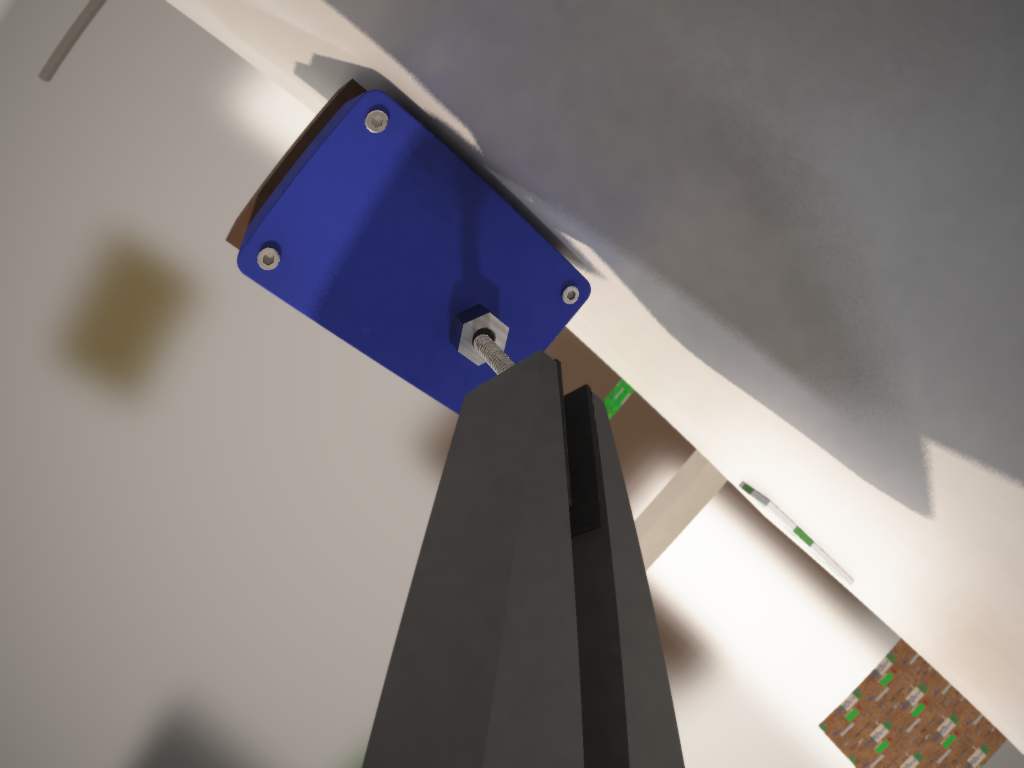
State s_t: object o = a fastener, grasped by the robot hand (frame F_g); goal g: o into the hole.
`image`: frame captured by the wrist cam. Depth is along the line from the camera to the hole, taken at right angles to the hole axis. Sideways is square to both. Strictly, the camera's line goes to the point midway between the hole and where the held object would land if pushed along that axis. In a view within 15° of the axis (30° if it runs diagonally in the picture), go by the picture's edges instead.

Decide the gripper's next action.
Move the fastener 1 mm right. Then push it straight in.
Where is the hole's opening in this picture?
(483, 339)
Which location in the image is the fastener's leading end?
(481, 342)
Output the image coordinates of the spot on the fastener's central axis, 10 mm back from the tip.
(498, 361)
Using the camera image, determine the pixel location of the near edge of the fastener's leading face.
(476, 336)
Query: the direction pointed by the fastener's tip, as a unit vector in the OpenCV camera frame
[-0.37, -0.44, 0.82]
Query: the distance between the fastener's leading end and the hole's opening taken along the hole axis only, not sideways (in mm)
0 mm
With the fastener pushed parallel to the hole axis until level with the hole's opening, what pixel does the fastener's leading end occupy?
(481, 342)
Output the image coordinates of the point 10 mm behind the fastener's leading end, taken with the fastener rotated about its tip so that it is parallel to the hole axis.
(499, 360)
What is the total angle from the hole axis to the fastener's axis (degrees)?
1°
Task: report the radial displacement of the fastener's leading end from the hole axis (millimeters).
1 mm
